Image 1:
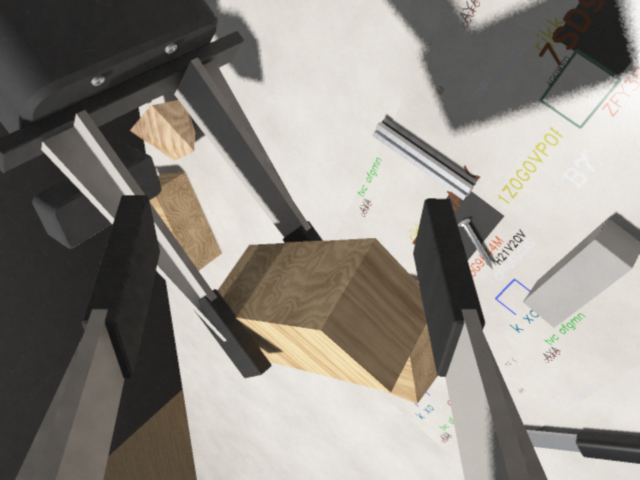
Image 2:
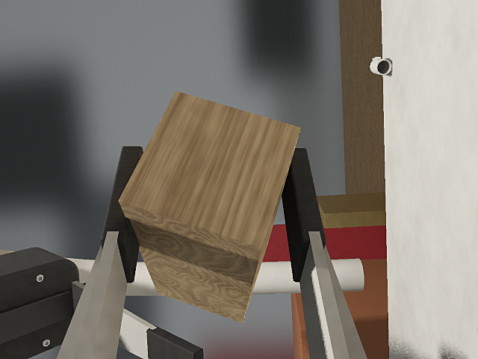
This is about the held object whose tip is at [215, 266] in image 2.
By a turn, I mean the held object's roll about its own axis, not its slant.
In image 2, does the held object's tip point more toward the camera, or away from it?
away
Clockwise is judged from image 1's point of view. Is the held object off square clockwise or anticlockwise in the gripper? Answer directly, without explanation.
anticlockwise
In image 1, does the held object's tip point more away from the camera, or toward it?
toward
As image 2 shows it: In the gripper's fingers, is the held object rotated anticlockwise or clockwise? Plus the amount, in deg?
19° clockwise
